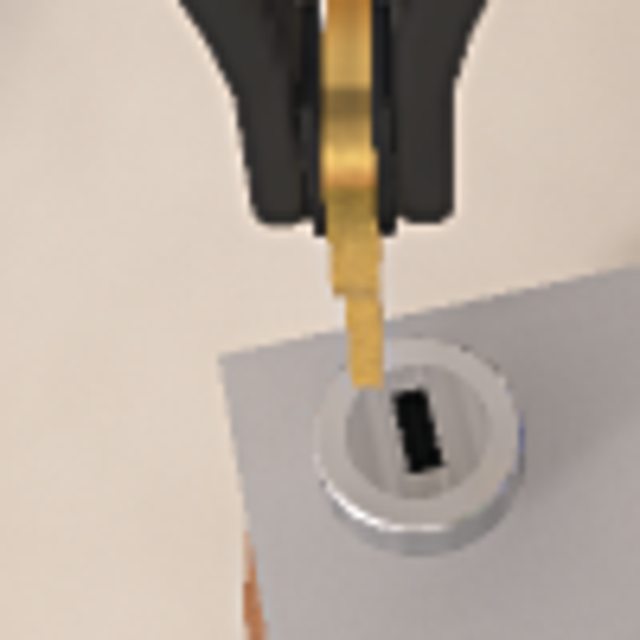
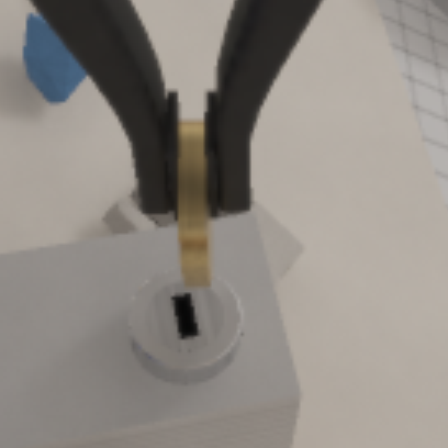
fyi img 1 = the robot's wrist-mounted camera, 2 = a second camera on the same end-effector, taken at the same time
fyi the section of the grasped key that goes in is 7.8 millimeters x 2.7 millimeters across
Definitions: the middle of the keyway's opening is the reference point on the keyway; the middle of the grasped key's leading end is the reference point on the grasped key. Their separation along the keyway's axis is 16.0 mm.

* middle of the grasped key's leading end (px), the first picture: [368, 374]
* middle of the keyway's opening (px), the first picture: [417, 430]
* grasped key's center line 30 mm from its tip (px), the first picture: [354, 131]
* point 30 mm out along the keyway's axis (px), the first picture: [394, 282]
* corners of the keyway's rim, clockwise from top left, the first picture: [390, 394], [425, 386], [444, 467], [408, 475]
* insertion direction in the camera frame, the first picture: [0.05, 0.53, 0.85]
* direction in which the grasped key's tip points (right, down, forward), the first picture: [0.01, 0.71, 0.70]
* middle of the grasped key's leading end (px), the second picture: [204, 263]
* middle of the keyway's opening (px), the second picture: [185, 315]
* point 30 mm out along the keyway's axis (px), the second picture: [183, 227]
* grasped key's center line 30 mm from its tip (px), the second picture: [195, 203]
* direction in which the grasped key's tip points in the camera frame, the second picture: [0.00, 0.36, 0.93]
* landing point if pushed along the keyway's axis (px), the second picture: [203, 307]
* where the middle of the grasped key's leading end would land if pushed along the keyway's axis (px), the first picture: [383, 447]
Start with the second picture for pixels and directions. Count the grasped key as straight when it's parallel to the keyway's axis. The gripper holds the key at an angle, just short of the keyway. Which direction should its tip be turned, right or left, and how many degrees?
Left, 2.7 degrees
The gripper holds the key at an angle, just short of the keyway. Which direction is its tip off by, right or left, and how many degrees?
Right, 2.7 degrees
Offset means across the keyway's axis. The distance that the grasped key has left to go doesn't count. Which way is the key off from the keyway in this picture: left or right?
right
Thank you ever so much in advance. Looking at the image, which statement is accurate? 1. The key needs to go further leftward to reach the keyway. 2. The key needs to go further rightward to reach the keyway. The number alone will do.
1
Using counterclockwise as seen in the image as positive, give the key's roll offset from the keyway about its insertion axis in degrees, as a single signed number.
-11.1
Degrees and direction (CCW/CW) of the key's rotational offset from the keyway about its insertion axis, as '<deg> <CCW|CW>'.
11.1 CW
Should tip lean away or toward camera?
toward
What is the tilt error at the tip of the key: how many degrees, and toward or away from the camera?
13.2° away from the camera
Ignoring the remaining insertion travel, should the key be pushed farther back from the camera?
No.
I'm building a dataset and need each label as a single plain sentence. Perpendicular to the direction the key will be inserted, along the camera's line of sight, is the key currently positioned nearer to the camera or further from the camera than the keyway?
It is positioned further from the camera.
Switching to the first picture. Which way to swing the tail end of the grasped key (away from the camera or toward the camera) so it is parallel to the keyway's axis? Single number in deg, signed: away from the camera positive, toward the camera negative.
-12.7
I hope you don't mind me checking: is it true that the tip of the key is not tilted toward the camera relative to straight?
No
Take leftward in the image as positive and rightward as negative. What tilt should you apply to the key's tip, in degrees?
-4.5°
